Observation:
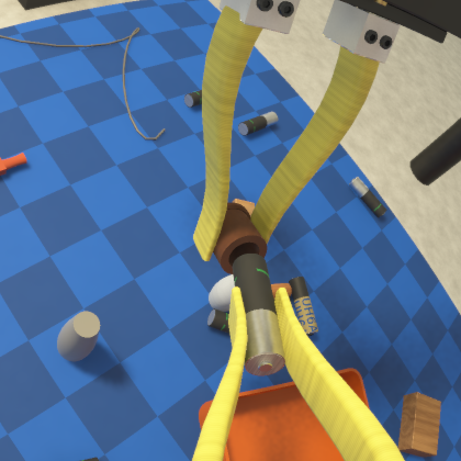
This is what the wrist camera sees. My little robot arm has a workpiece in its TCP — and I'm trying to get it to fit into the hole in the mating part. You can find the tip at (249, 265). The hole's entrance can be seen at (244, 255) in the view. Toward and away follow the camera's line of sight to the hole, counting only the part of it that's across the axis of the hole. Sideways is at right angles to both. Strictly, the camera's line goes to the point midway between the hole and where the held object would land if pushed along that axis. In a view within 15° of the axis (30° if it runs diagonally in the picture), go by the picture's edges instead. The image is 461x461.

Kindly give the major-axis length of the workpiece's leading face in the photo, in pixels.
34 px
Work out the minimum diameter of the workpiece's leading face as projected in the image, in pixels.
25 px
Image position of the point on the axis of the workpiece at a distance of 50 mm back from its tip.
(265, 364)
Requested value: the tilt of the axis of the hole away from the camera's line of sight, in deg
48 degrees
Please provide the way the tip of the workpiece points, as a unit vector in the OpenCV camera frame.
[0.02, -0.66, 0.75]
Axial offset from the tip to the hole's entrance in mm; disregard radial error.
10.0 mm
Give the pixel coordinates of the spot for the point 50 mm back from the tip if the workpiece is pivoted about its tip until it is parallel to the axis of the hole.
(305, 358)
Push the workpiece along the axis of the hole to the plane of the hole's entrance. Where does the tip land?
(239, 250)
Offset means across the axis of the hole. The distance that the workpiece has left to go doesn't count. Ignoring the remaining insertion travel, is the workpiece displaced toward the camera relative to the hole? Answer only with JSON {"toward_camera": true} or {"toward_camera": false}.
{"toward_camera": true}
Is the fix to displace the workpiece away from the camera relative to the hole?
Yes
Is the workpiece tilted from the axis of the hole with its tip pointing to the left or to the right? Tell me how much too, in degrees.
Right, 15 degrees
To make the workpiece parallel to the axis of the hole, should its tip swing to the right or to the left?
Left
